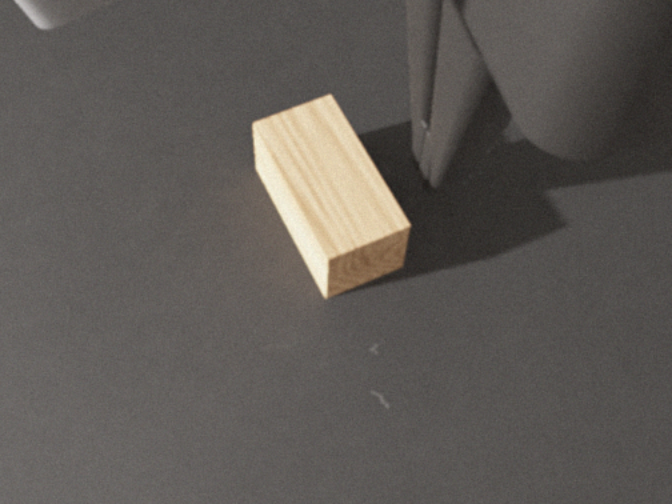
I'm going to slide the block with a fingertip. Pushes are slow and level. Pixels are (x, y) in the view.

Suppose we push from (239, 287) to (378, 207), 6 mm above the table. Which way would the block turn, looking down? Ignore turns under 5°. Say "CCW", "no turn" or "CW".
CCW
